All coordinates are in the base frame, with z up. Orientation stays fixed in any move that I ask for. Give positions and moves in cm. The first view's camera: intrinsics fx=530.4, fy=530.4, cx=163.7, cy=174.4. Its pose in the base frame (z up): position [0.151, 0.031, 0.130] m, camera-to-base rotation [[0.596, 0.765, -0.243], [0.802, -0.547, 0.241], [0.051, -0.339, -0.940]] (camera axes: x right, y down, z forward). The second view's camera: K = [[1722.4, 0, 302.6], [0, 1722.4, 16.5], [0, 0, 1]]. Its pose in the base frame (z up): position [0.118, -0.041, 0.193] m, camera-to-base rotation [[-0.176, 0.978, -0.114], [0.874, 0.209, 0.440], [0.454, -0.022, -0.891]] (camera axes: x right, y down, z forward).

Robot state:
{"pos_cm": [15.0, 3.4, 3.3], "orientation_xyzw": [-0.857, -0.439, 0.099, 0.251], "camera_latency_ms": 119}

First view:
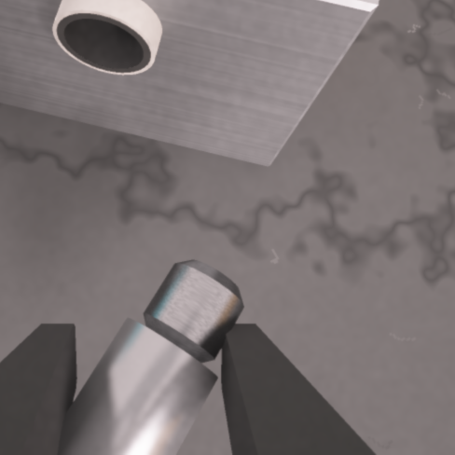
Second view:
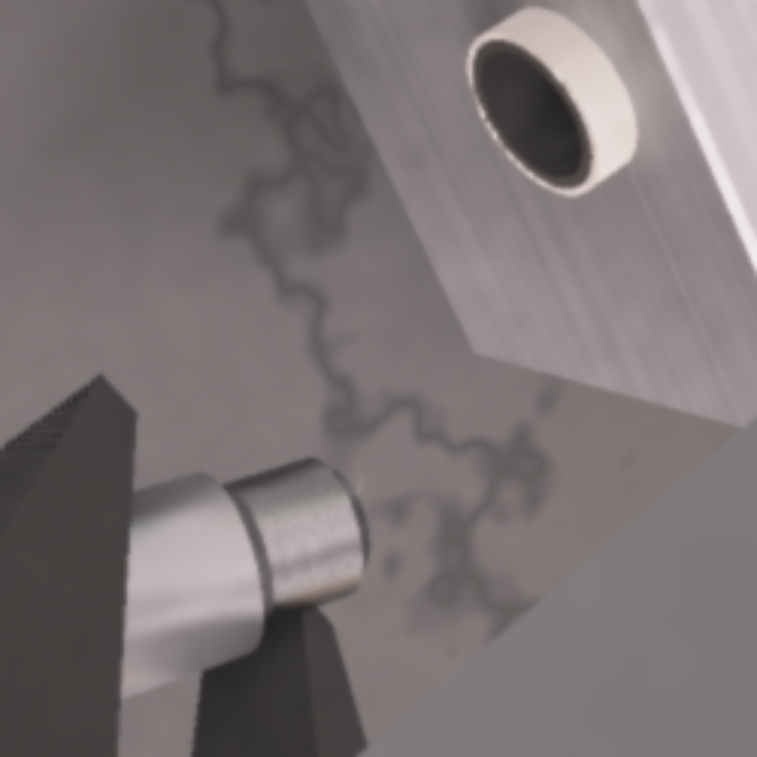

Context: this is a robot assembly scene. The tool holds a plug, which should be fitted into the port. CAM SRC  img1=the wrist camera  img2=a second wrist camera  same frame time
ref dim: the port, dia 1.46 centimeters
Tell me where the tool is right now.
[15.0, 3.4, 3.3]

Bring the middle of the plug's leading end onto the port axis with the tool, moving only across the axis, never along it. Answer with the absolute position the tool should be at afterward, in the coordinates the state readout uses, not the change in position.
[12.8, 1.6, 4.3]
